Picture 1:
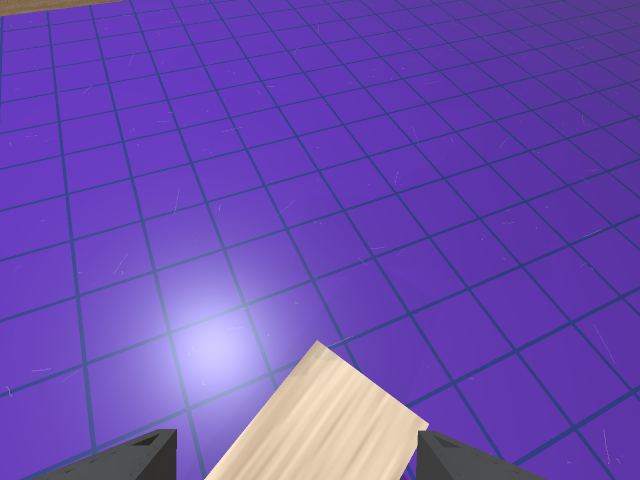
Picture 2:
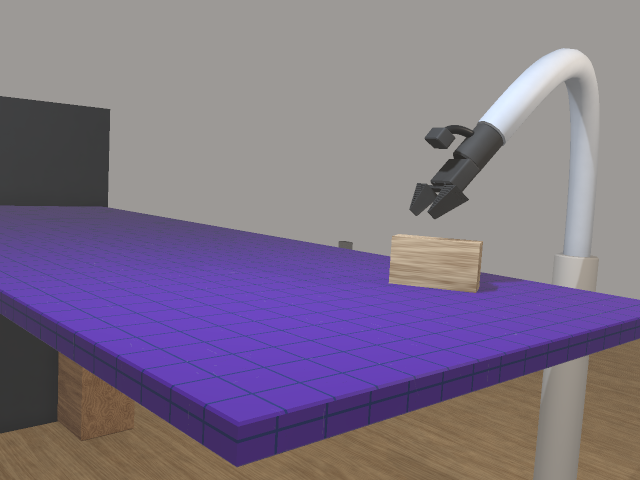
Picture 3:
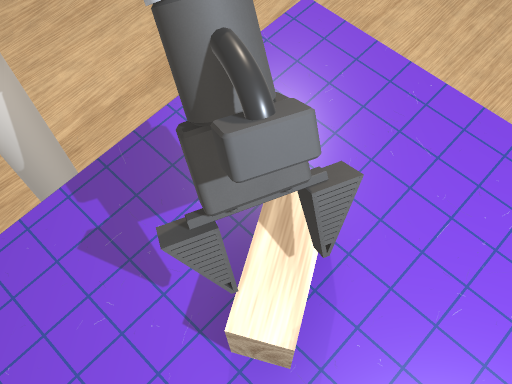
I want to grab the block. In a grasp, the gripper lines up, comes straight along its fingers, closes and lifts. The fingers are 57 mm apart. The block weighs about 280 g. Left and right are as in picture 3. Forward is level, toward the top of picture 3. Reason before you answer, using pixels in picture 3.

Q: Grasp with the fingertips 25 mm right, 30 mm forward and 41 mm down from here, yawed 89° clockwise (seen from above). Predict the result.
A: Open fingertips: (294, 215) and (327, 283)
Their height above the table: 68 mm
Way in: a finger hits the block at (311, 206).
Answer: A finger hits the block on the way in.
